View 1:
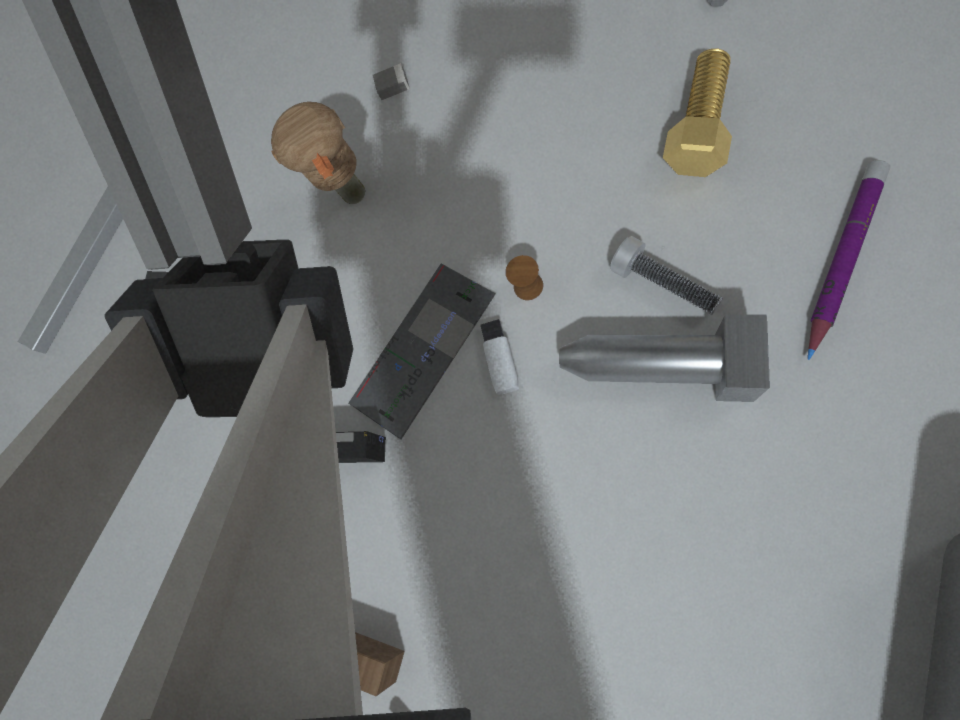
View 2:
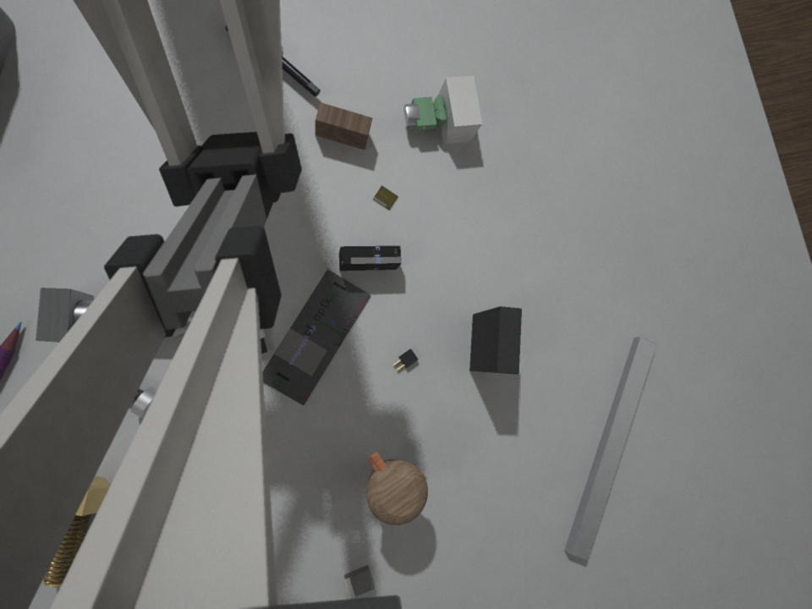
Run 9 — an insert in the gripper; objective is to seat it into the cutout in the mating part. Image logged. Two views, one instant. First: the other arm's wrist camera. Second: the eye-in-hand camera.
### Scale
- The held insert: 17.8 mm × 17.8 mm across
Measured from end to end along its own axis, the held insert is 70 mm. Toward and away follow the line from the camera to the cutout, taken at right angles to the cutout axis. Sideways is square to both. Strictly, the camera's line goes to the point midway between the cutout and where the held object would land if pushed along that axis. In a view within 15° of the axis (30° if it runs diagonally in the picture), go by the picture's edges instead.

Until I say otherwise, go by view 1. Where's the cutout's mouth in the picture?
[226, 262]

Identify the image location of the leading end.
[202, 249]

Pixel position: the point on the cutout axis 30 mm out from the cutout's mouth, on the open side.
[181, 127]

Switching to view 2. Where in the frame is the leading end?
[238, 199]

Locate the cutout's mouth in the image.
[228, 196]

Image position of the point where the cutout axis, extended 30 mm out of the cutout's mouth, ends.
[207, 232]

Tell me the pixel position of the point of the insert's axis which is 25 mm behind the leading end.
[224, 227]

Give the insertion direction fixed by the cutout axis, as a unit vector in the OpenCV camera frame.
[-0.05, -0.57, 0.82]

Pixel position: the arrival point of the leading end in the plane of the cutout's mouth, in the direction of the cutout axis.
[240, 195]

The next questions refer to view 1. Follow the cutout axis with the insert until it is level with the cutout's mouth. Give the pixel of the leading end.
[207, 263]

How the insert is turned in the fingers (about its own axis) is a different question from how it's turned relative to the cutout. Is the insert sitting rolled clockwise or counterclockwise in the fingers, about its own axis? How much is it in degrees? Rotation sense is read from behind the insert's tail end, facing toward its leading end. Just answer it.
0 degrees

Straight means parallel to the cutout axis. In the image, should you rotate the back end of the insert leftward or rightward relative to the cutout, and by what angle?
Rightward, 2°

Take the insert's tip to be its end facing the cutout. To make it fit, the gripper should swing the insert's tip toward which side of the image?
Left

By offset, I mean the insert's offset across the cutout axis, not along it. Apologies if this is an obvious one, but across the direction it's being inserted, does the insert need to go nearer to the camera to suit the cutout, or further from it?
nearer

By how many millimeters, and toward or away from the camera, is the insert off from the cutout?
2.2 mm away from the camera.

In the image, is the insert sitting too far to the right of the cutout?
No

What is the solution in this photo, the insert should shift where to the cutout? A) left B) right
B

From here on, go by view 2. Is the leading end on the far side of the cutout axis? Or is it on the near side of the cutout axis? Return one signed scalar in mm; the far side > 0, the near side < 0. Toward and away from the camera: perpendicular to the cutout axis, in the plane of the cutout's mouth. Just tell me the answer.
-2.6

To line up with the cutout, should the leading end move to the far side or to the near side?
far side
